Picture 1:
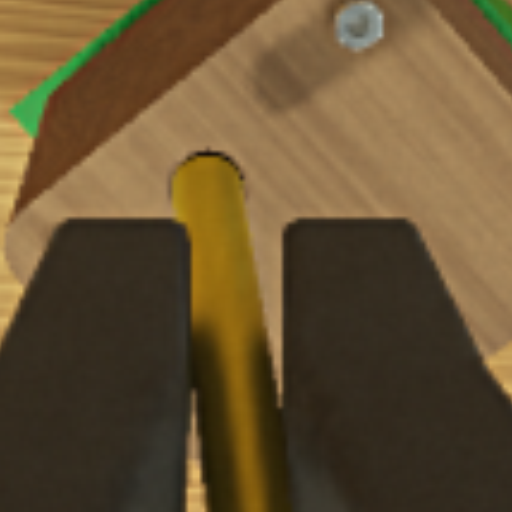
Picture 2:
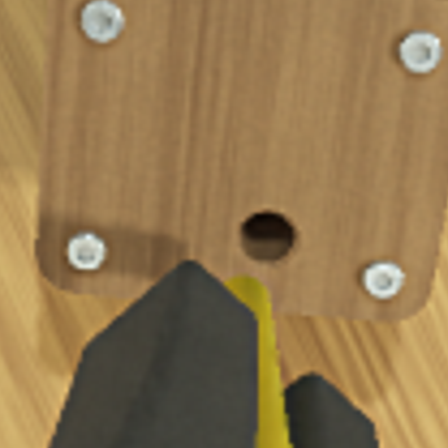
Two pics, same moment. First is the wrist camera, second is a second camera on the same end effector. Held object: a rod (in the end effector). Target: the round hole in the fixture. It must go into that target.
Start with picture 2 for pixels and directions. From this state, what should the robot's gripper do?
Swing the rod's rear end 8° away from the viewer, pivoting on its tip. Shift the rod 3 mm to the right and 2 mm toward the viewer. Then push it straight in.
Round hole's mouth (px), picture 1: (208, 185)
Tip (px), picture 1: (206, 186)
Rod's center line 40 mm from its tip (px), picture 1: (250, 501)
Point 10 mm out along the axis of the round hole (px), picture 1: (207, 230)
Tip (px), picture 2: (242, 301)
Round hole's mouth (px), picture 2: (266, 239)
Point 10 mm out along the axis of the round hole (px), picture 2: (267, 282)
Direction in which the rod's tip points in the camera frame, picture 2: [-0.01, -0.37, 0.93]
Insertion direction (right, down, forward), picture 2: [0.02, -0.49, 0.87]
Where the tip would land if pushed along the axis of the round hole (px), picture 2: (242, 260)
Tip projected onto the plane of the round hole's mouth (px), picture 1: (207, 146)
